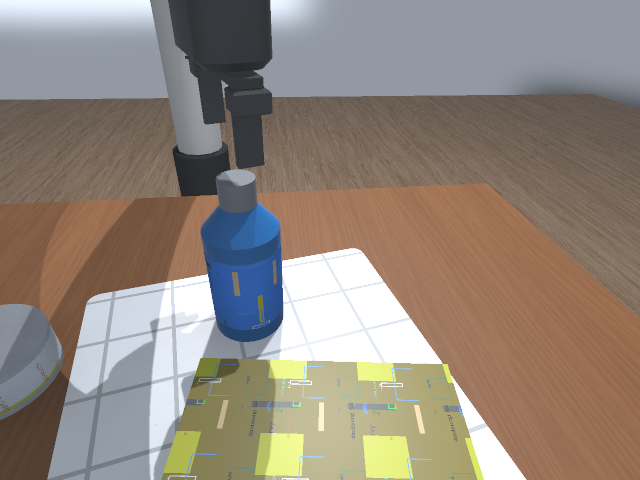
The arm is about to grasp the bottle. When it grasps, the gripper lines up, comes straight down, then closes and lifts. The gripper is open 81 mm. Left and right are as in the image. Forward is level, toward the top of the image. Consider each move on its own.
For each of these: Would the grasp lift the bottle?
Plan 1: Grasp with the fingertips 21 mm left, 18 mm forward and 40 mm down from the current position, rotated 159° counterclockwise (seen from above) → No.
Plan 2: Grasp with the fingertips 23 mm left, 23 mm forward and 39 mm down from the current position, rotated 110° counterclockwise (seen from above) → No.
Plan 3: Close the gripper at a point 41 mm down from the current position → Yes.
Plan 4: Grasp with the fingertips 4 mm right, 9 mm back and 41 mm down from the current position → Yes.
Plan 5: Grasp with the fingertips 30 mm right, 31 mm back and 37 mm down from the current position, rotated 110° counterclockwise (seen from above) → No.
